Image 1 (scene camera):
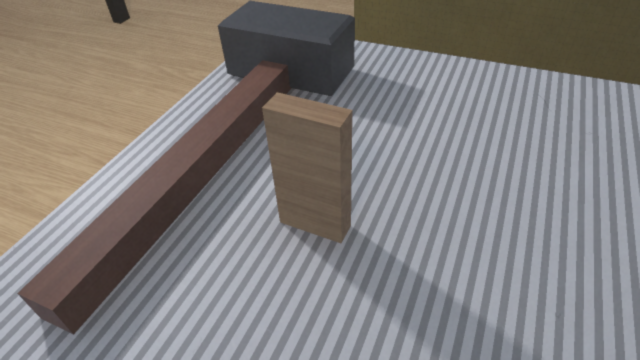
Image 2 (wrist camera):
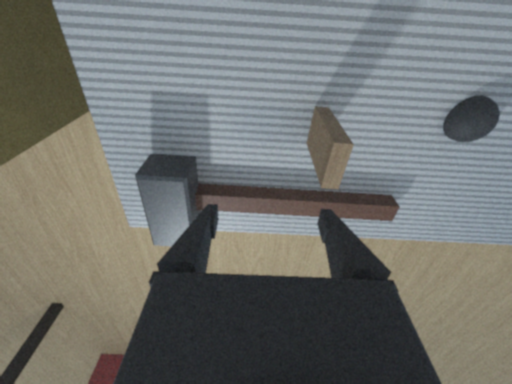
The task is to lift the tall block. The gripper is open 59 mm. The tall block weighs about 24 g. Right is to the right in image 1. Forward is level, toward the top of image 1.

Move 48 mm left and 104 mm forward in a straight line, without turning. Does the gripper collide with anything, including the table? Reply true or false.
false
